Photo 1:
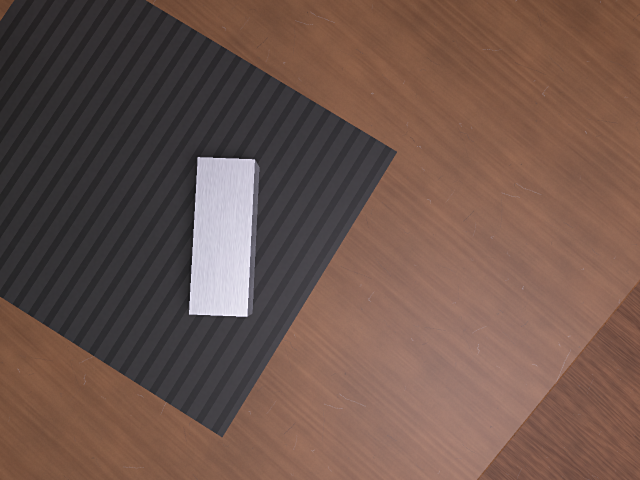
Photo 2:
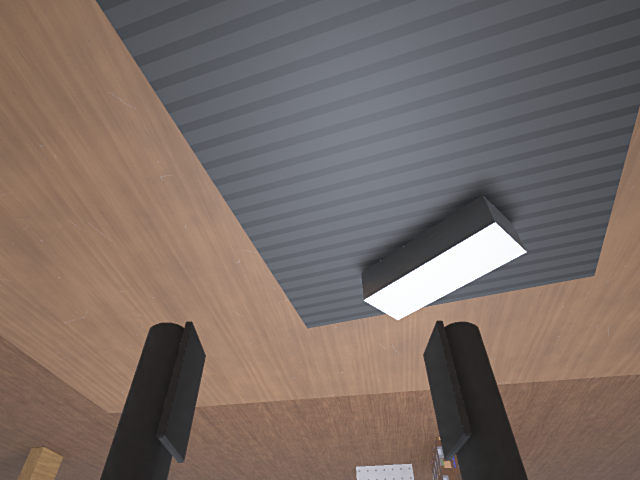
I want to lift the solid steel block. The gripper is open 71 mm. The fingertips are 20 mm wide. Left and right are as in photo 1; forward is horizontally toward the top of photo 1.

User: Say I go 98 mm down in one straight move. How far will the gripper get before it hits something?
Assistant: All the way
